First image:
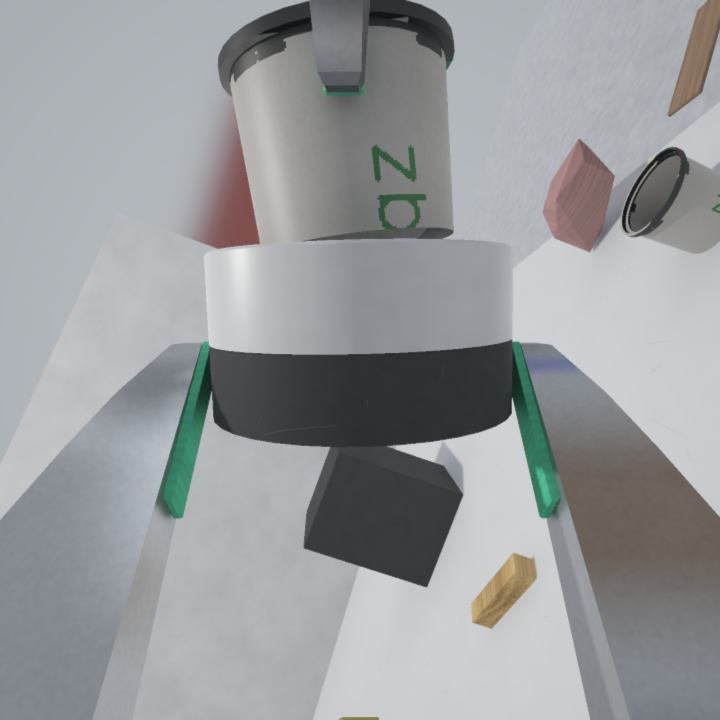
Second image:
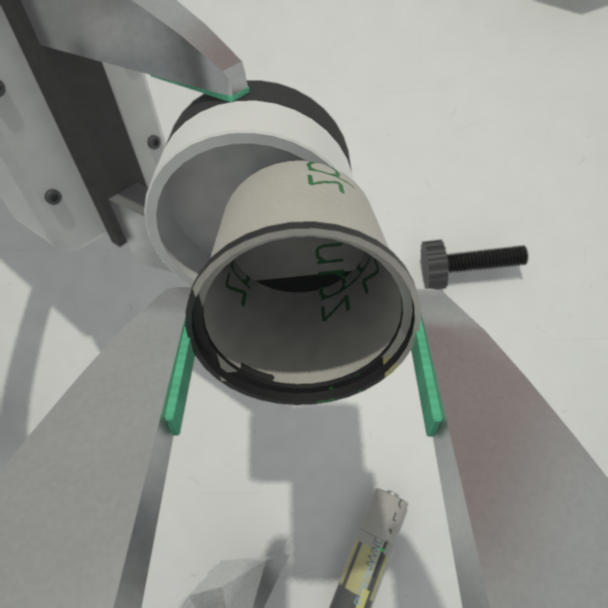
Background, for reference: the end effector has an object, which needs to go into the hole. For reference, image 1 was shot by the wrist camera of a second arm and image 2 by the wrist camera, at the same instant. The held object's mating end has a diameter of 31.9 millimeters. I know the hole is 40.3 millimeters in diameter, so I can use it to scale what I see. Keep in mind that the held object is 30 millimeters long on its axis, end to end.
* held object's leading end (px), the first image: (358, 245)
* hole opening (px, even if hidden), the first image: (358, 252)
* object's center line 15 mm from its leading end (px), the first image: (347, 154)
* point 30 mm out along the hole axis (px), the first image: (353, 41)
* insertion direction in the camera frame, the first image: [0.02, 0.99, 0.12]
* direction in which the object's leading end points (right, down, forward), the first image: [0.12, 0.99, 0.08]
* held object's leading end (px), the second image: (298, 233)
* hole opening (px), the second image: (252, 232)
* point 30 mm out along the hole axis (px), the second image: (241, 338)
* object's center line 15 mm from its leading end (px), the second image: (301, 275)
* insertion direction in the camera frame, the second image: [-0.01, -0.71, 0.70]
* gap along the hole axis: 2 mm
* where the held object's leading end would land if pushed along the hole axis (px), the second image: (298, 228)
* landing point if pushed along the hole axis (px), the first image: (358, 256)
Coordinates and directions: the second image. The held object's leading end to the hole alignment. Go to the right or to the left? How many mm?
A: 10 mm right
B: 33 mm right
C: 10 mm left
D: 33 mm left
C
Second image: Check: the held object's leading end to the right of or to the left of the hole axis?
right
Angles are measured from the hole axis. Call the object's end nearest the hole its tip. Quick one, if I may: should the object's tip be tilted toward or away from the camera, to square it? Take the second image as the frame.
Toward
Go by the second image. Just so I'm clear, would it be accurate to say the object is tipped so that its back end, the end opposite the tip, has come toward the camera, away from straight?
Yes
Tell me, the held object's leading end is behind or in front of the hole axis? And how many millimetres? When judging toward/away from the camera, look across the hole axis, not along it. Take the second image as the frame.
in front, 2 mm
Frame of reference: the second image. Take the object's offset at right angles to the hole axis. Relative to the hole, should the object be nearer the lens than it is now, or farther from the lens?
Farther
